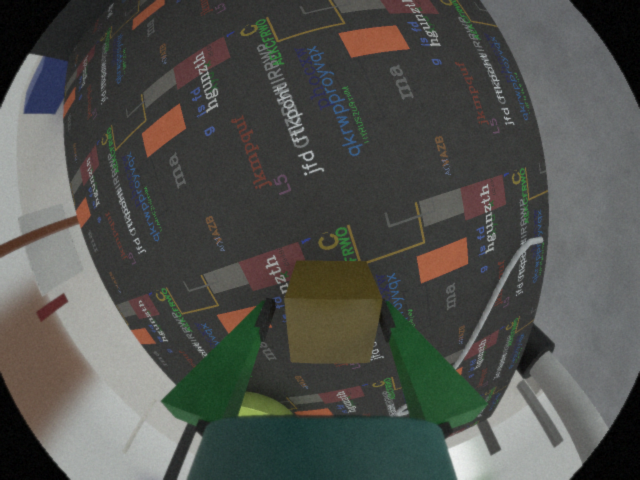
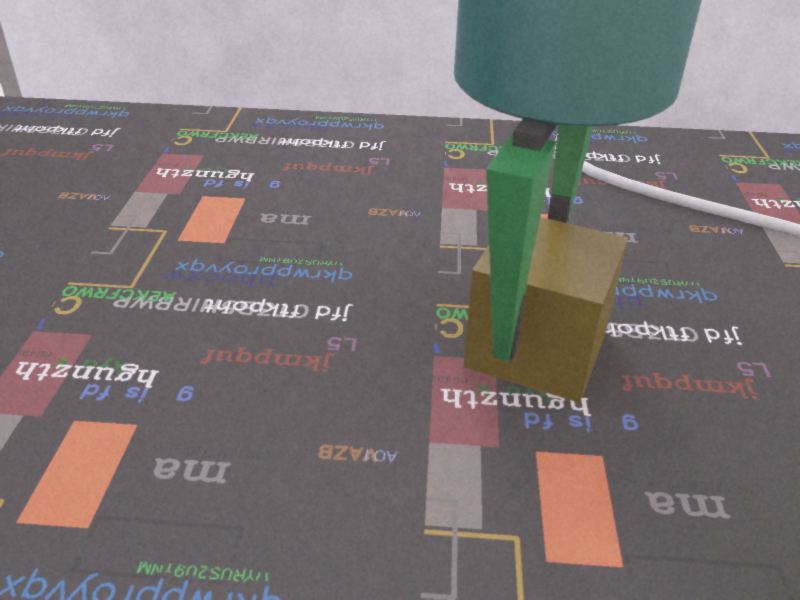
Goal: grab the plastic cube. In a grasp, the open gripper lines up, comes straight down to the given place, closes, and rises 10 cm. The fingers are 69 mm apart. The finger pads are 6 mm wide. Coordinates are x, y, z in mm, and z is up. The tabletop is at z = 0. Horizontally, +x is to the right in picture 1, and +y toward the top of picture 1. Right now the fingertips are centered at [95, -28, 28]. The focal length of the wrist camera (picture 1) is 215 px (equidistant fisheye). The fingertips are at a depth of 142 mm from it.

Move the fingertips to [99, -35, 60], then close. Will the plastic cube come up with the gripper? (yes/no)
no

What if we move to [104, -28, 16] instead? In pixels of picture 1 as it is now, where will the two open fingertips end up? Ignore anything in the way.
[291, 294] and [383, 294]
